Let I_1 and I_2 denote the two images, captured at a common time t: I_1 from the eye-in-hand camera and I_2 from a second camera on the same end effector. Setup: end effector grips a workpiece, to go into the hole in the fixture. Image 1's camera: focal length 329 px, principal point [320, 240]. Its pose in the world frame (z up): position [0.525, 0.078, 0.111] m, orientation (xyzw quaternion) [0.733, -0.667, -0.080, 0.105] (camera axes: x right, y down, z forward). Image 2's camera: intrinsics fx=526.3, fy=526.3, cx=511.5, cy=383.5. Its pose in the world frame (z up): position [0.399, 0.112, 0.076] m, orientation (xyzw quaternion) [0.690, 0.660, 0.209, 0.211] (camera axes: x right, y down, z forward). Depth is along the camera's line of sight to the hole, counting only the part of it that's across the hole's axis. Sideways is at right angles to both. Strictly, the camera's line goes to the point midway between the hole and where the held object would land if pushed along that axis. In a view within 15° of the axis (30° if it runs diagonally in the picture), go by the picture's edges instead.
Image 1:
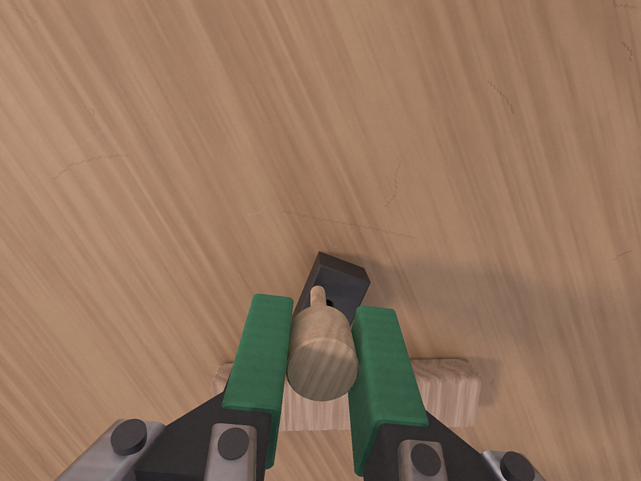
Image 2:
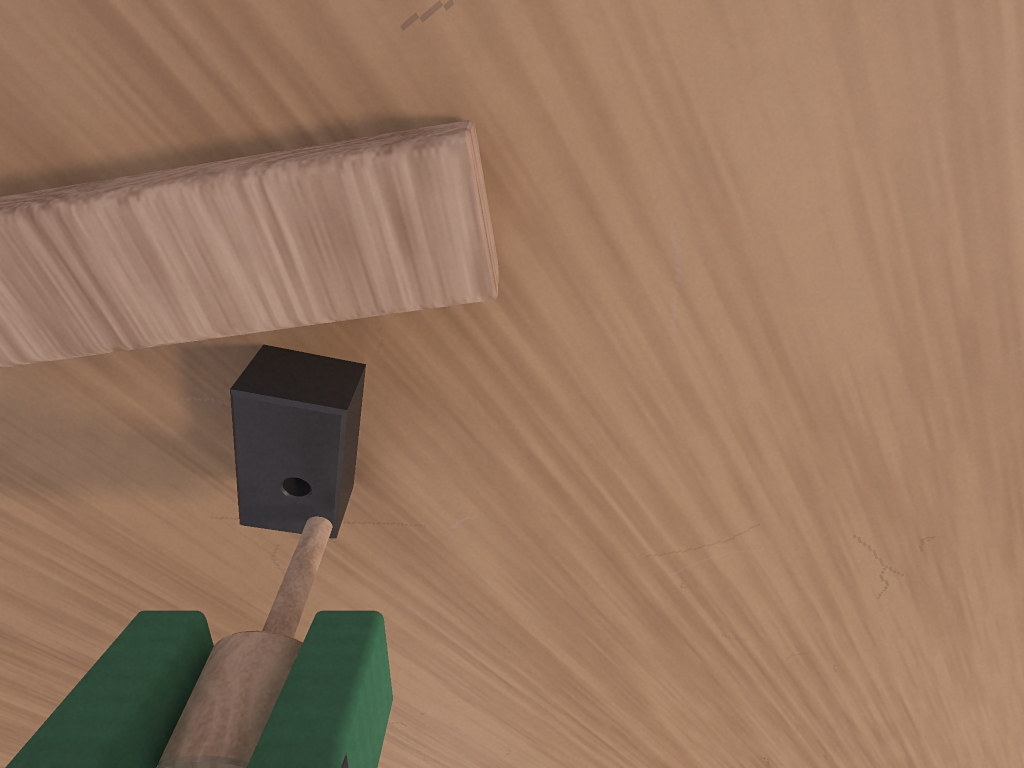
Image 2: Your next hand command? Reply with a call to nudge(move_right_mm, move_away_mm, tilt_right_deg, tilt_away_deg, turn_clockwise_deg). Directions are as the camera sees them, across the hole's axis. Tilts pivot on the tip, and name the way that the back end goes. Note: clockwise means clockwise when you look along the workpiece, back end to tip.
nudge(-6.7, -4.1, 0, 0, 0)
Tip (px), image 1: [317, 292]
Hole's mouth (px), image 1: [326, 306]
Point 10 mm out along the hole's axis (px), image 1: [327, 320]
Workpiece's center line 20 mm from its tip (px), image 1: [319, 321]
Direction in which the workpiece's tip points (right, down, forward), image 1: [-0.03, -0.26, 0.97]
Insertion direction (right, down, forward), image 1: [-0.02, -0.26, 0.97]
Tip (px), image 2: [319, 525]
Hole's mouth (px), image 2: [295, 488]
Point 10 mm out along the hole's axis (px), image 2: [277, 529]
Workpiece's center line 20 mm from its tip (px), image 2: [282, 621]
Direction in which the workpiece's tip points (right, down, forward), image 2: [0.00, -0.57, 0.82]
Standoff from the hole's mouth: 3 mm
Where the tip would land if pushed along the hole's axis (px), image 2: [324, 511]
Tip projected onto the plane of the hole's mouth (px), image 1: [317, 288]

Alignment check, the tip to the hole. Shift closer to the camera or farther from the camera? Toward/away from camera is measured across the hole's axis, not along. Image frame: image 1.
Farther

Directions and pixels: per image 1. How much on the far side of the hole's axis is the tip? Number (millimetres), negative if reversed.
-7
